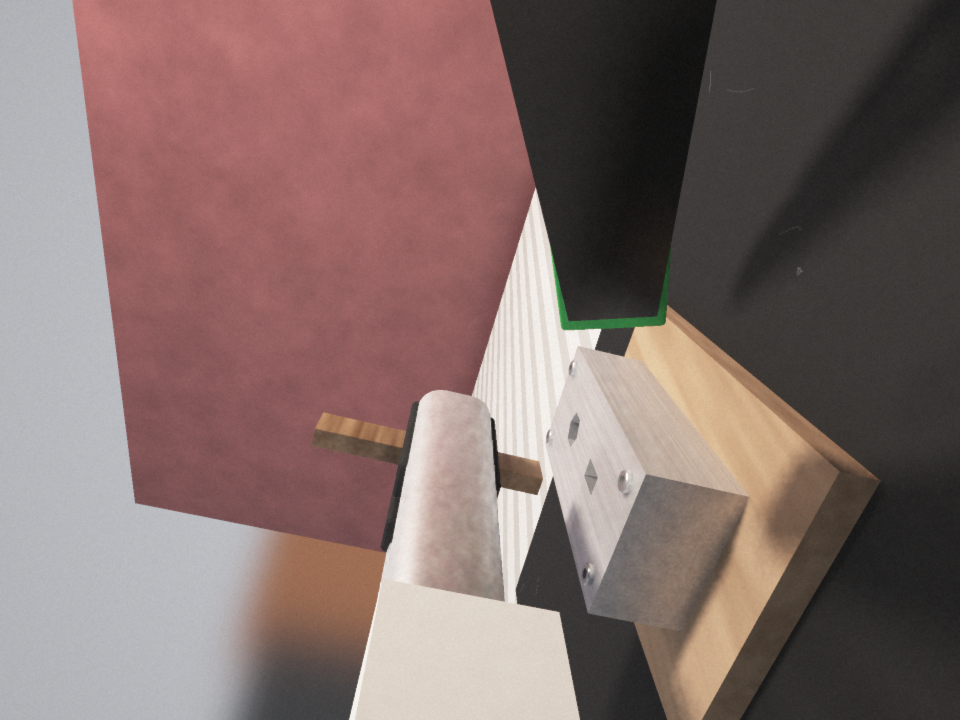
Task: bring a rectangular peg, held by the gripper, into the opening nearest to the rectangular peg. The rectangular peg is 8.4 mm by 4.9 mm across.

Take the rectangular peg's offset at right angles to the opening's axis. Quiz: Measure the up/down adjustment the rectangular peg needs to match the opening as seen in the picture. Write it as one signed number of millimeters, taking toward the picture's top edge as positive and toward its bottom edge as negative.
+3 mm
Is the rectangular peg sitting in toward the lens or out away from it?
out
